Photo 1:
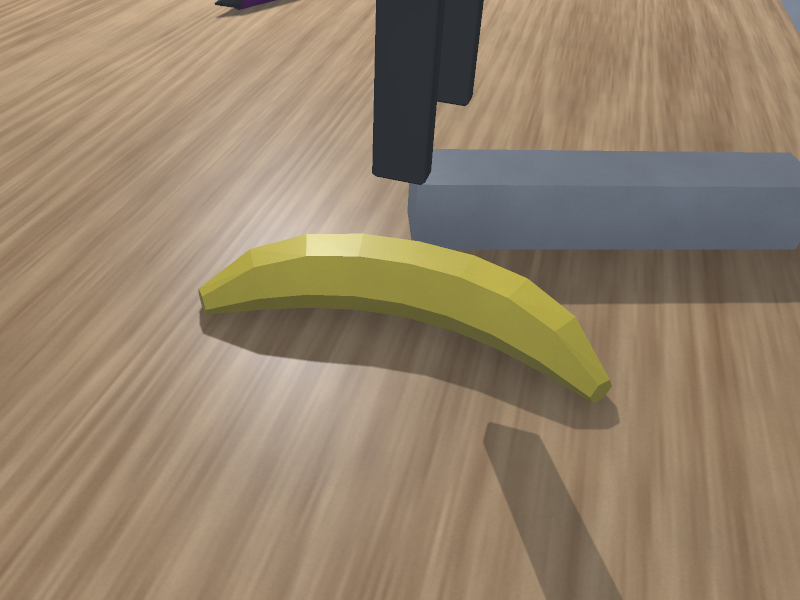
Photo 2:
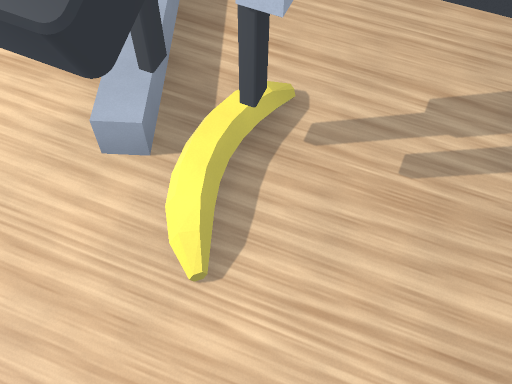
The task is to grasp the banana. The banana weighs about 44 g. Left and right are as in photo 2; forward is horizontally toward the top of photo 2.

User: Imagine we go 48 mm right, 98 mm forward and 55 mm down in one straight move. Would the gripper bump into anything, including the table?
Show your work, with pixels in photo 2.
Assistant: Path of the gripper's tip: [202, 78] to [292, 28]
Height above the table: 65 mm to 10 mm
Nothing is in the way.
Answer: No.
